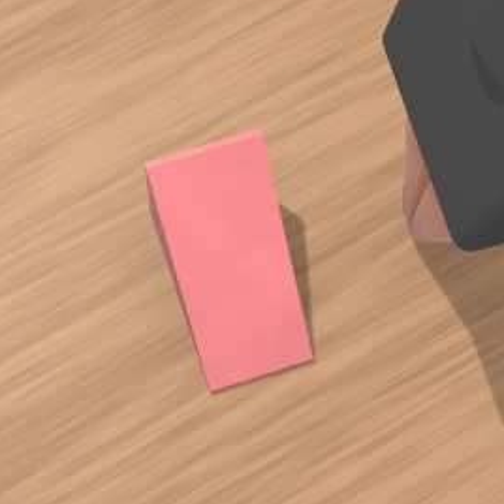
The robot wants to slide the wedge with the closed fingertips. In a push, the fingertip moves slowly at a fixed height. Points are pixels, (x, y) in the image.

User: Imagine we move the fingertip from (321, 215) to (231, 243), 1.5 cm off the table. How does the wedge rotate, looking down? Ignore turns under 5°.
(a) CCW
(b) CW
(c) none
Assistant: c
